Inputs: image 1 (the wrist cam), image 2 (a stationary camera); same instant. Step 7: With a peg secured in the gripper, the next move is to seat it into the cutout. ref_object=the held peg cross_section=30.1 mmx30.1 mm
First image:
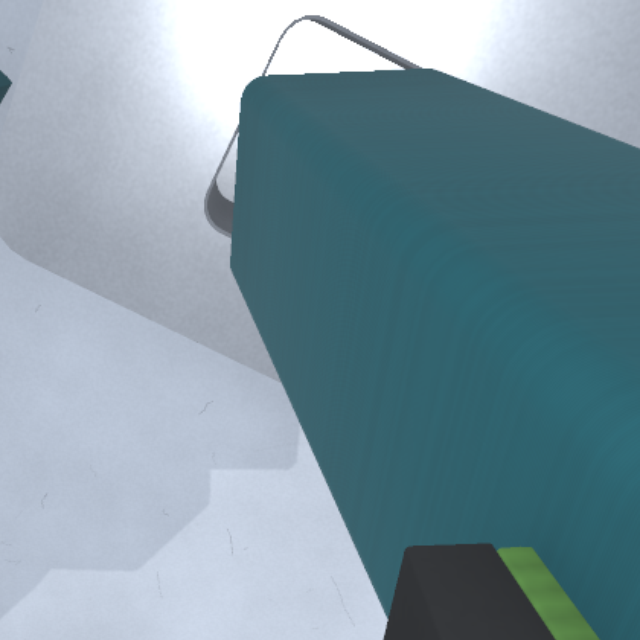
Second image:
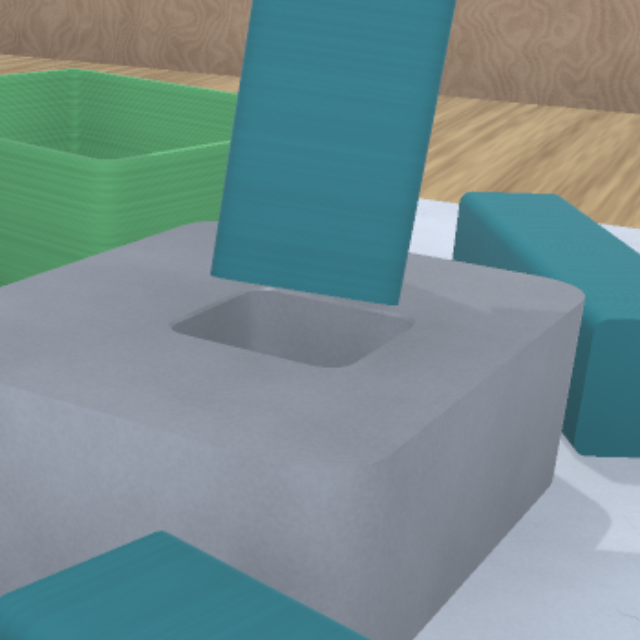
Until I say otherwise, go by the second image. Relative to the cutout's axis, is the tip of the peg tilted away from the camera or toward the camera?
Toward
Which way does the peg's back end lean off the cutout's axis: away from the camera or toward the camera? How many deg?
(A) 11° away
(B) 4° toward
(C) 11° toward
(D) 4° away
A
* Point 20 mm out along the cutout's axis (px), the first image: [343, 185]
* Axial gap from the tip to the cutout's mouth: 7 mm
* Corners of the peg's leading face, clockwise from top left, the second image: [207, 276], [225, 262], [391, 288], [399, 307]
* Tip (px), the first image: [331, 182]
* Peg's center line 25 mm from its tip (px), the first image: [378, 229]
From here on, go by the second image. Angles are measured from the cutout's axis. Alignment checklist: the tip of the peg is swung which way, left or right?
left
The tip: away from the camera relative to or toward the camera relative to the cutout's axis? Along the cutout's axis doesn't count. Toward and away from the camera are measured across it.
Toward
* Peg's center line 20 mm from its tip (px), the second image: [326, 162]
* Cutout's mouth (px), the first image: [334, 165]
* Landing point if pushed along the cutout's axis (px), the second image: [301, 325]
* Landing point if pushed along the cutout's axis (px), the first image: [328, 175]
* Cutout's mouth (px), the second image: [293, 323]
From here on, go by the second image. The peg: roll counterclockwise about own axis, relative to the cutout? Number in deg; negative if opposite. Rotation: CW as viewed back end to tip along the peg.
25
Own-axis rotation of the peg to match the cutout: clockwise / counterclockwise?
Clockwise
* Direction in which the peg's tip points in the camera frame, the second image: [-0.14, 0.96, 0.23]
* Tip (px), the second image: [305, 283]
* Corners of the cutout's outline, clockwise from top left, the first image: [297, 7], [488, 106], [366, 301], [197, 218]
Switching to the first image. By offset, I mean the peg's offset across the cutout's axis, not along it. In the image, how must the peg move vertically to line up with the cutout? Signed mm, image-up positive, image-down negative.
+1 mm
